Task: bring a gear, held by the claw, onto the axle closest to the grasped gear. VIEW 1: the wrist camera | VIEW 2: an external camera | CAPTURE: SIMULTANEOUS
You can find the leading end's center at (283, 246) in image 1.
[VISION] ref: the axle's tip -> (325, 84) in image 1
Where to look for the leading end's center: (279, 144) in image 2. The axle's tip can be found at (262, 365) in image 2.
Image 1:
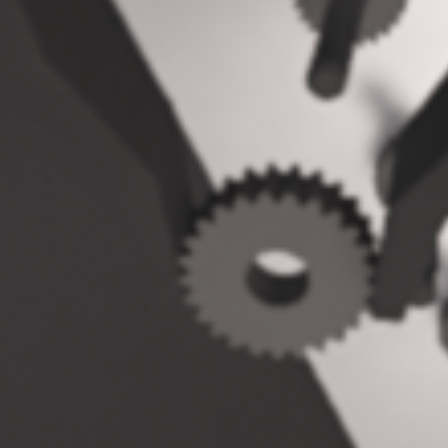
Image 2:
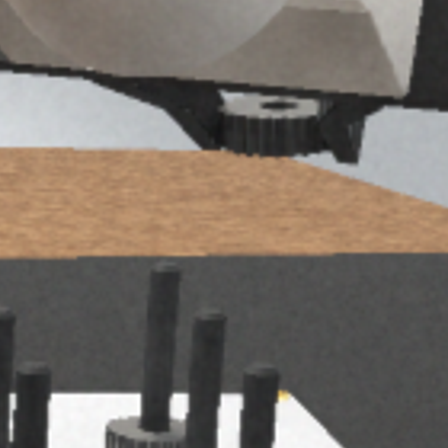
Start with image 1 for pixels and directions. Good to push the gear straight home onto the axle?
Not yet. Tilt the gear's tail end 3 degrees left and 5 degrees away from the camera, pivoting on its leading end. Then slide it straight on.
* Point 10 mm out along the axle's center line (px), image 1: (318, 111)
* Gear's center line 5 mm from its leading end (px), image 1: (280, 266)
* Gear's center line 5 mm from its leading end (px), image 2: (279, 121)
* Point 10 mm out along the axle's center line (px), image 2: (265, 321)
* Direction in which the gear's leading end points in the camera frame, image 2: [0.04, 0.94, 0.33]
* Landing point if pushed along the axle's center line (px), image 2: (261, 365)
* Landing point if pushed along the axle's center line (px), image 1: (325, 85)
